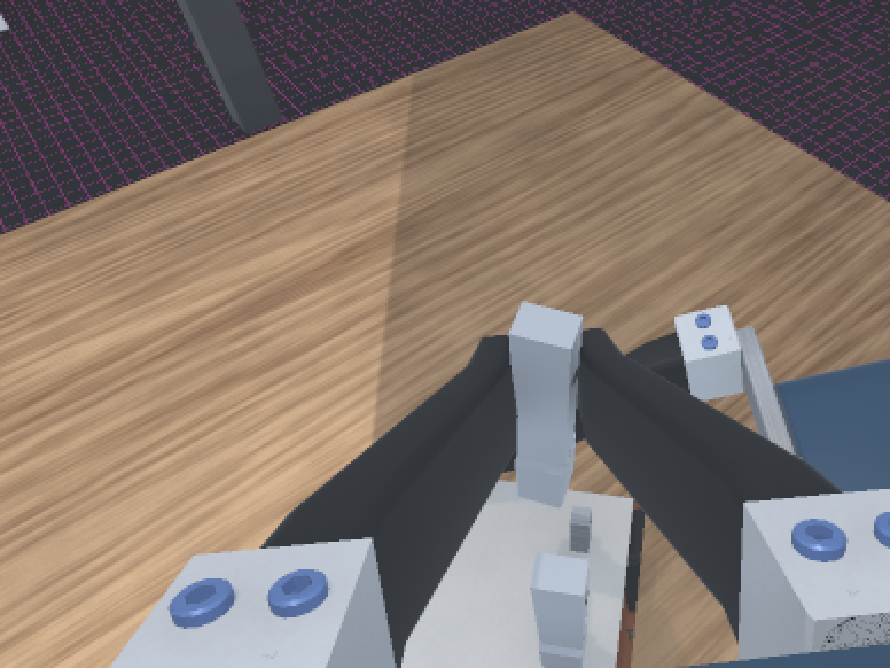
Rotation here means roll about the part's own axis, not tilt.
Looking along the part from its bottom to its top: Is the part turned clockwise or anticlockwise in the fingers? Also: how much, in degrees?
21° anticlockwise
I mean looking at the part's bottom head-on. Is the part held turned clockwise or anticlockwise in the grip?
Anticlockwise
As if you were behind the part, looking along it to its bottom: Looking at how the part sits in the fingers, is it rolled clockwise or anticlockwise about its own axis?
Clockwise
